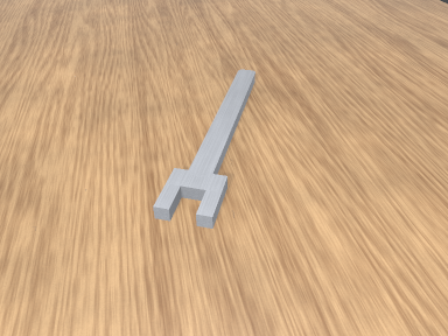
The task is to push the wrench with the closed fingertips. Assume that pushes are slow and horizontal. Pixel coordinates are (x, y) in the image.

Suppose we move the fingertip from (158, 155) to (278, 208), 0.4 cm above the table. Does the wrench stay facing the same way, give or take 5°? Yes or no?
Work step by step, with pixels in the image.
In the image, it goes mostly right.
The center of mass is at (220, 135).
The push's line passes below the center of mass.
Pushing right, below the center of mass, turns it counterclockwise.
Answer: No
